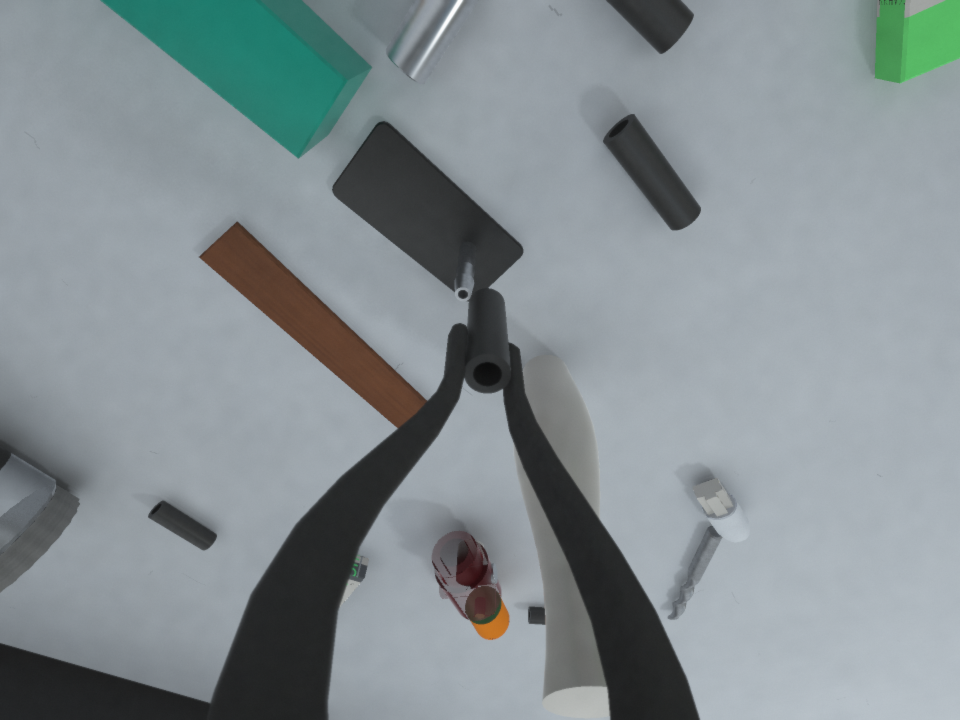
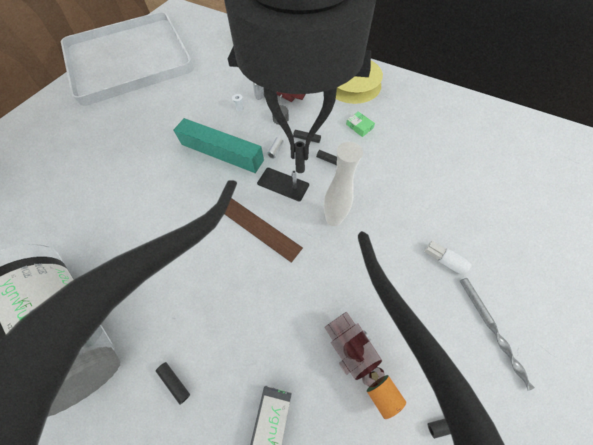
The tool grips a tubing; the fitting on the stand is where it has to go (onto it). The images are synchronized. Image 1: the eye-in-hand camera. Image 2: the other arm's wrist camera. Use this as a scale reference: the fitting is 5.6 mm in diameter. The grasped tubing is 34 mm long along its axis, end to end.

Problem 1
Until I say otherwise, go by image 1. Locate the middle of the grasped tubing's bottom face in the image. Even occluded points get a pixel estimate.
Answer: (486, 304)
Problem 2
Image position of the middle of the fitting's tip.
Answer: (463, 294)
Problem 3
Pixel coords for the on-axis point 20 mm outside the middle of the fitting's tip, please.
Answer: (458, 336)
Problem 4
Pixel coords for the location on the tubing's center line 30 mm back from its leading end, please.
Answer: (487, 364)
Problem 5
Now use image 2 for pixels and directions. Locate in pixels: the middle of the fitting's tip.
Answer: (293, 171)
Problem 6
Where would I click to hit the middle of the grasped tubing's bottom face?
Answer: (300, 170)
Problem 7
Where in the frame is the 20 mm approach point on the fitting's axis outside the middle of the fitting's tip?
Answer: (293, 159)
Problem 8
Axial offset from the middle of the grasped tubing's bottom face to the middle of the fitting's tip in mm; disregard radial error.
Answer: 2.3 mm
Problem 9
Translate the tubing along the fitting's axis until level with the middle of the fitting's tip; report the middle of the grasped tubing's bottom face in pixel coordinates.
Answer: (300, 171)
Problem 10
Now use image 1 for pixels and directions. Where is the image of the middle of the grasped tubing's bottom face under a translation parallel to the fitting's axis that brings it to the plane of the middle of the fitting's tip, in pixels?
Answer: (486, 300)
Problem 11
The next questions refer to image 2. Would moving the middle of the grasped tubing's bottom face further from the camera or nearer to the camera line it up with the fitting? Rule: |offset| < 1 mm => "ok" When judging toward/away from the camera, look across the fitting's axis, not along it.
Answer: ok
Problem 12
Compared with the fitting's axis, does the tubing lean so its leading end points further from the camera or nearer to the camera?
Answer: Nearer
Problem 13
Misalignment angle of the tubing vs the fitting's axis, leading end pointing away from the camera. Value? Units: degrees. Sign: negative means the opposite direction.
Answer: -6
